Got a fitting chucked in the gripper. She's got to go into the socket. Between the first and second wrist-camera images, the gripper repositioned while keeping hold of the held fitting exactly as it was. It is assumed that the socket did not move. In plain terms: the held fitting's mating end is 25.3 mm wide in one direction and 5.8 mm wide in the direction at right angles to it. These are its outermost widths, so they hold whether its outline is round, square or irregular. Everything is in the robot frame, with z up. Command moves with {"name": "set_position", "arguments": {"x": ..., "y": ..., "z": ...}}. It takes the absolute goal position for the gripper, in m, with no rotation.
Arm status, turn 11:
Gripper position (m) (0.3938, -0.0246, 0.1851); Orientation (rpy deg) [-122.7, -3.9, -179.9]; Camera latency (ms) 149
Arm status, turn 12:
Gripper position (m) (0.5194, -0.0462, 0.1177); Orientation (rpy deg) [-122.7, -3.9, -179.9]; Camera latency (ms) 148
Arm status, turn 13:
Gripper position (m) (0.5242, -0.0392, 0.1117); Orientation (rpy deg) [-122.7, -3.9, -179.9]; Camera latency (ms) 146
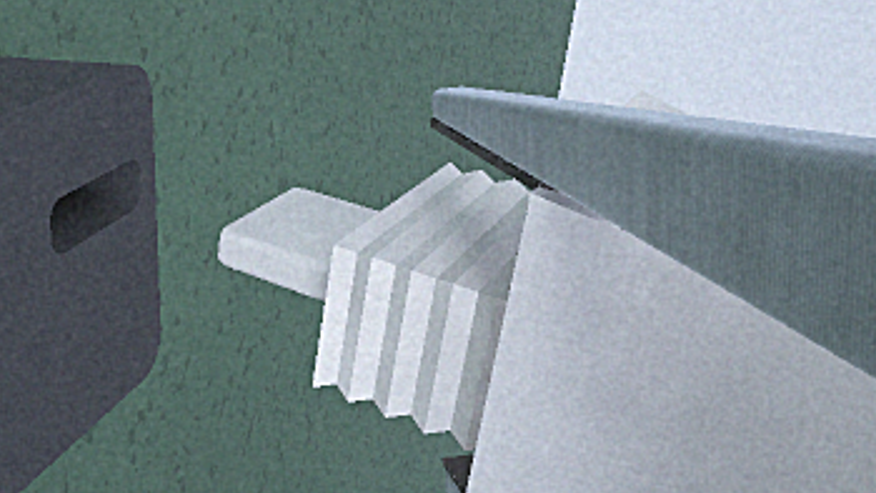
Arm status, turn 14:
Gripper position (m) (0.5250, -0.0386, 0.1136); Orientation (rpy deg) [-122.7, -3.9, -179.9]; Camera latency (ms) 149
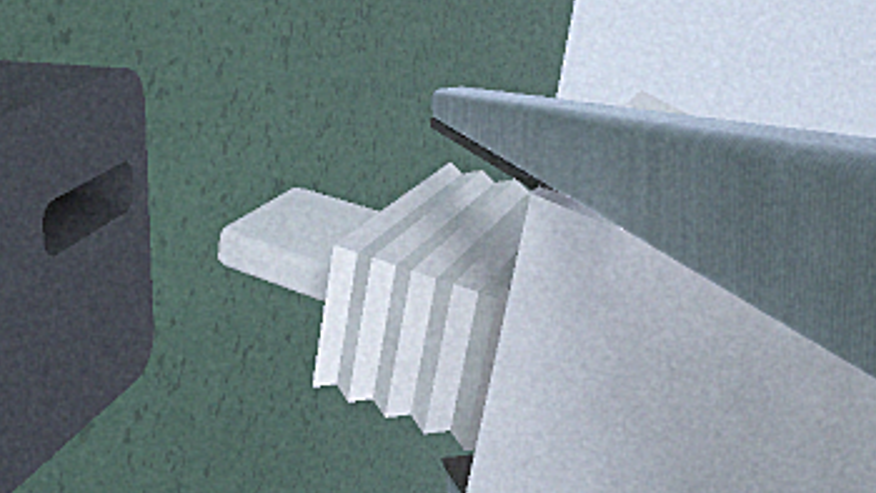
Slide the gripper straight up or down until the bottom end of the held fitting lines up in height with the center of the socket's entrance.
{"name": "set_position", "arguments": {"x": 0.5250, "y": -0.0386, "z": 0.0851}}
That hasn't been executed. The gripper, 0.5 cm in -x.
{"name": "set_position", "arguments": {"x": 0.5200, "y": -0.0386, "z": 0.1136}}
